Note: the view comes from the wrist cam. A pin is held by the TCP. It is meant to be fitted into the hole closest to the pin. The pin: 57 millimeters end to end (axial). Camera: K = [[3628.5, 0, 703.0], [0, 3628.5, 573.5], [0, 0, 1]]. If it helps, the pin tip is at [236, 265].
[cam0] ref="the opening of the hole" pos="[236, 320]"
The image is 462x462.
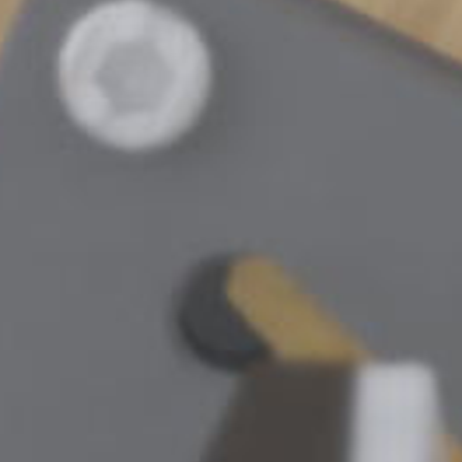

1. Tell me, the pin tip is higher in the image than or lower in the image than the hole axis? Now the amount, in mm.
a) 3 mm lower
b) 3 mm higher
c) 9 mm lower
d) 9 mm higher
b

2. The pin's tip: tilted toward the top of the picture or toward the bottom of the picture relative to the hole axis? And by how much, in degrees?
7° up

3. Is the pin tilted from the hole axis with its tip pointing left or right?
Left

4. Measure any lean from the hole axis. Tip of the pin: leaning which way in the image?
Left

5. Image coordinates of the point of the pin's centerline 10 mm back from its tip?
[296, 326]

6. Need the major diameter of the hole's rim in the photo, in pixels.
114

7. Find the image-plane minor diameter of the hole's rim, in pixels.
111

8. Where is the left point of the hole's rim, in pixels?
[179, 321]

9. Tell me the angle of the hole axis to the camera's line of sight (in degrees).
8

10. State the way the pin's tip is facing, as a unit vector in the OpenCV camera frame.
[-0.35, -0.32, 0.88]

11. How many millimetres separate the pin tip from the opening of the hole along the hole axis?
Hard to tell from nearly end-on: about 0 to 14 mm. A side view would settle it.

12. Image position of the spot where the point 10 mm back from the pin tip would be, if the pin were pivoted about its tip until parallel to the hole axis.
[238, 298]

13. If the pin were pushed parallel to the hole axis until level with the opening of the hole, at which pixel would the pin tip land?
[235, 255]

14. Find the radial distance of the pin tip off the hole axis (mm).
3
